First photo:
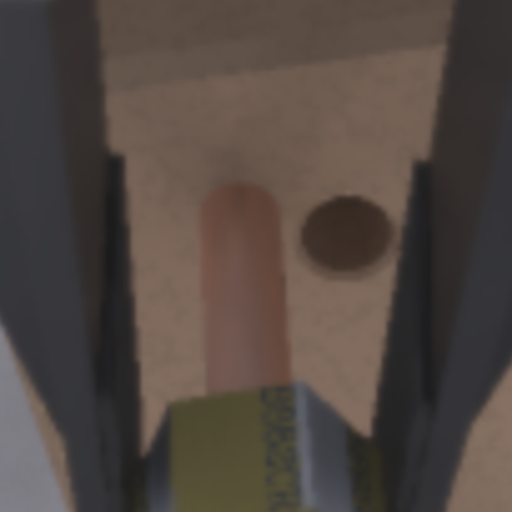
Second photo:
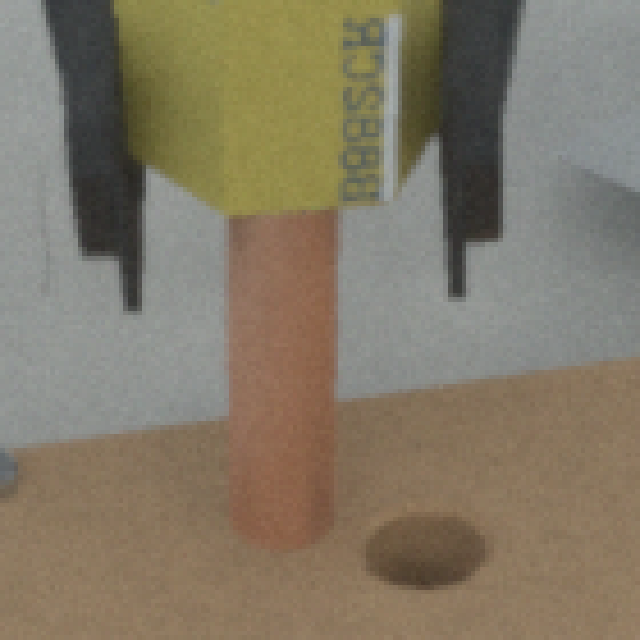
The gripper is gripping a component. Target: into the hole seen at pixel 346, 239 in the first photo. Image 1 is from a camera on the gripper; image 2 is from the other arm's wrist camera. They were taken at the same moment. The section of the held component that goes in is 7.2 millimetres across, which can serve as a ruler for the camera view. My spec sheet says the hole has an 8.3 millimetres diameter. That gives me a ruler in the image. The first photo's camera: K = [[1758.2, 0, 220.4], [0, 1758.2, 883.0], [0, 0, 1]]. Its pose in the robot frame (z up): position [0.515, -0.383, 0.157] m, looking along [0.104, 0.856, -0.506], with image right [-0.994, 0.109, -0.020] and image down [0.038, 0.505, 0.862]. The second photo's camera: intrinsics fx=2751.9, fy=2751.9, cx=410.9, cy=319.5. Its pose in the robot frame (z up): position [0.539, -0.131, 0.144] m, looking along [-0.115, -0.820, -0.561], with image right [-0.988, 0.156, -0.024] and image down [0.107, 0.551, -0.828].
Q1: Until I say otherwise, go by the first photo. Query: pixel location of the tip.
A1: [239, 213]
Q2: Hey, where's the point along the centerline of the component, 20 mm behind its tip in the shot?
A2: [248, 376]
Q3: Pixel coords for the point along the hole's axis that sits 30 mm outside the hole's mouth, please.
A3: [352, 489]
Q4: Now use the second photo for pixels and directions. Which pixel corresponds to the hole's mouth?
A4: [425, 543]
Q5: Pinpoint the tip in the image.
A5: [281, 520]
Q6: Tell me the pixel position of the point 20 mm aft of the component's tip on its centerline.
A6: [282, 276]
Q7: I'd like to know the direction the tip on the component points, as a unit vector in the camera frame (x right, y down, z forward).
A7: [-0.03, 0.83, 0.56]
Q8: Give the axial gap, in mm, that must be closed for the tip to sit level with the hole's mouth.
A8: 0.3 mm
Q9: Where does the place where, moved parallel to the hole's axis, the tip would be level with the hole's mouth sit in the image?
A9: [282, 524]
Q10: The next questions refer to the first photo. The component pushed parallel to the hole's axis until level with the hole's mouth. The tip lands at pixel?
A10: [239, 211]
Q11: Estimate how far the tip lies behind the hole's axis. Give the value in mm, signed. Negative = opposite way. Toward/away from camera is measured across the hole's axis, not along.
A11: -3.2
